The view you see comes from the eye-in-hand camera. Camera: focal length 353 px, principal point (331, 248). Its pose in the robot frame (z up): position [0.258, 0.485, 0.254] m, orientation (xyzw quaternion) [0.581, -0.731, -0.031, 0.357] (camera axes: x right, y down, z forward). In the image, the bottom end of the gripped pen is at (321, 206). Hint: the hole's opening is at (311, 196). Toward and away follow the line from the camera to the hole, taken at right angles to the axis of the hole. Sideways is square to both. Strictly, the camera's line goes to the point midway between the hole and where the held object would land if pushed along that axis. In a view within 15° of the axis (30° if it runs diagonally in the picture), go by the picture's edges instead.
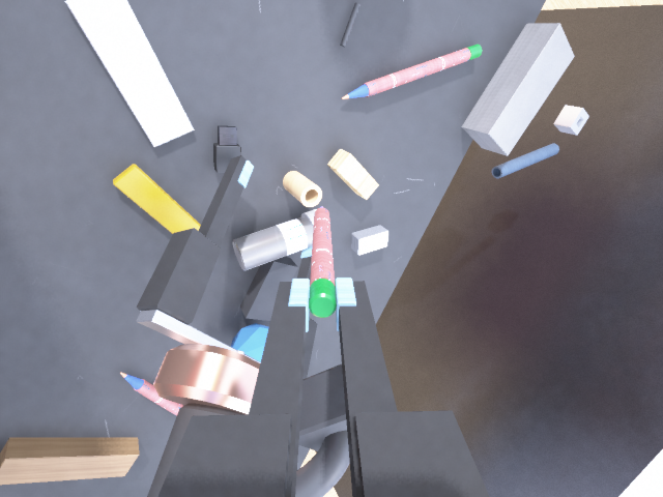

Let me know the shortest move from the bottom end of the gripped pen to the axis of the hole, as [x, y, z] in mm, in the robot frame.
[6.8, 3.9, 0.0]
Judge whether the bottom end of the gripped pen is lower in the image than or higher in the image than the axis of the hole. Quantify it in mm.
Lower, 1 mm
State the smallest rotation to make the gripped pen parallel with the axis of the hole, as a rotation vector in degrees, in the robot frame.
[26, -13, 0]
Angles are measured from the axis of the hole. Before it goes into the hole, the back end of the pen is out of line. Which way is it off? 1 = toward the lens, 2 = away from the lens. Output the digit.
1
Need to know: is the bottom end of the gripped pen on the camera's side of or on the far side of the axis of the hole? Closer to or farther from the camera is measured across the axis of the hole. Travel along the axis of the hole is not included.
Far side
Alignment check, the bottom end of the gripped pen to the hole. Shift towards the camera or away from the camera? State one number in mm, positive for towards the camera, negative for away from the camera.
8
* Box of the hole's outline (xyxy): [305, 189, 318, 203]
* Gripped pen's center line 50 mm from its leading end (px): (321, 227)
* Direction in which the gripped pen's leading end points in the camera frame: [-0.03, -0.37, 0.93]
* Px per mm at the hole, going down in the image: 1.4
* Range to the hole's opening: 26.5 cm
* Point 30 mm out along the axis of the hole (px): (331, 211)
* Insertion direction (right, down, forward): [-0.49, -0.46, 0.74]
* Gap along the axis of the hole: 7 mm
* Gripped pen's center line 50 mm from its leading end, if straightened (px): (358, 235)
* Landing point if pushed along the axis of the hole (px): (317, 203)
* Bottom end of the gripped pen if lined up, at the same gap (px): (316, 199)
